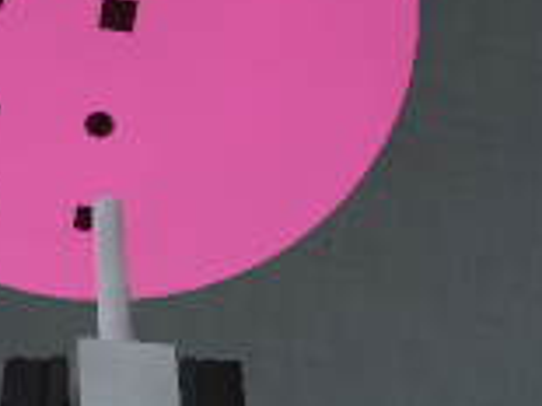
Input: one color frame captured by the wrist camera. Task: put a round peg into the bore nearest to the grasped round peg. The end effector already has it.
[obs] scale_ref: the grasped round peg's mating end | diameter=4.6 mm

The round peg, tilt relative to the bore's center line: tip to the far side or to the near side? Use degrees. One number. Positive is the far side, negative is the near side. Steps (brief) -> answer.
If it were straight, the round peg would be seen about 37° from end-on
It's seen about 37° from end-on
Its tail end leans 37 - 37 = 0°
So: 0
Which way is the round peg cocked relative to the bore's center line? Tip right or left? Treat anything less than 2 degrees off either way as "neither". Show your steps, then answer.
Tip at [106, 205]
30 mm back along its center line: [116, 339]
If it were straight, that would be at [103, 339]
The difference has a component of 12.7 px right
At about 7.2 px/mm, that's 12.7 / 7.2 = 1.8 mm
Its tail end leans asin(1.8 / 30) = 3° that way, so its tip points left
So: Left
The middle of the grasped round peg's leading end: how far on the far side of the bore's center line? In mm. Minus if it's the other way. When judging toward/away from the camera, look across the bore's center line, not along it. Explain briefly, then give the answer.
Tip at [106, 205], bore at [99, 124]
Gap along the axis ≈ 27.4 mm
Pushed straight in, it lands at [109, 108]
Its miss has a component of 17.1 px to the near side
Scale that way ≈ 5.0 px/mm
Offset = 17.1 / 5.0 = 3.4 mm
So: -3.4
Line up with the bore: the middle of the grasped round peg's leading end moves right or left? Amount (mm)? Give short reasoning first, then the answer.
Tip at [106, 205], bore at [99, 124]
Gap along the axis ≈ 27.4 mm
Pushed straight in, it lands at [109, 108]
Its miss has a component of 9.3 px right
Scale that way ≈ 5.72 px/mm
Offset = 9.3 / 5.72 = 1.6 mm
So: Left, 1.6 mm
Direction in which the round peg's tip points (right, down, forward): [-0.06, -0.75, 0.66]
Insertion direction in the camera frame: [0.00, -0.75, 0.66]
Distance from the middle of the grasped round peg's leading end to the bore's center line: 3.8 mm
